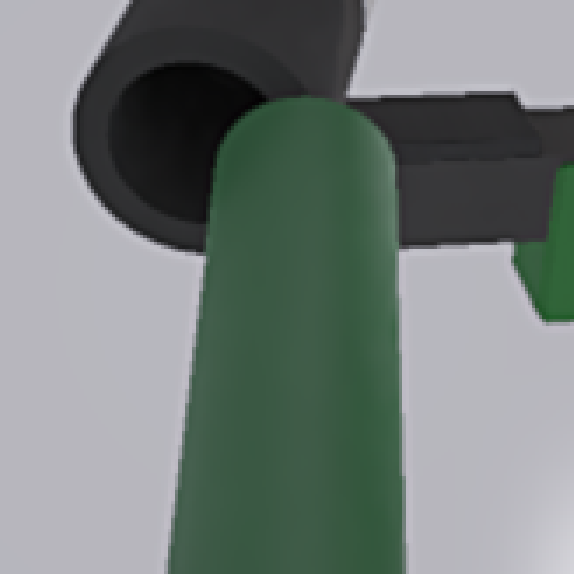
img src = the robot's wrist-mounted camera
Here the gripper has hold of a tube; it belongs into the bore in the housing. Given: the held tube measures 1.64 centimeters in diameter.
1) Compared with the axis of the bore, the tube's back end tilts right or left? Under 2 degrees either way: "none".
Right
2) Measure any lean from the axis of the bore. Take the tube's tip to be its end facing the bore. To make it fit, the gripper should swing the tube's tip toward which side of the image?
Right
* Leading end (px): (305, 175)
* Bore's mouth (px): (197, 144)
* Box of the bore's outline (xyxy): [108, 61, 288, 223]
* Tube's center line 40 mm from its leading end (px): (292, 467)
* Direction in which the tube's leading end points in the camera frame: [0.04, -0.58, 0.81]
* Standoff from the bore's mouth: 1.2 mm
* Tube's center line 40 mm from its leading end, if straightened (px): (221, 447)
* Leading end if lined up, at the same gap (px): (194, 150)
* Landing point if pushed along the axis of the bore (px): (307, 169)
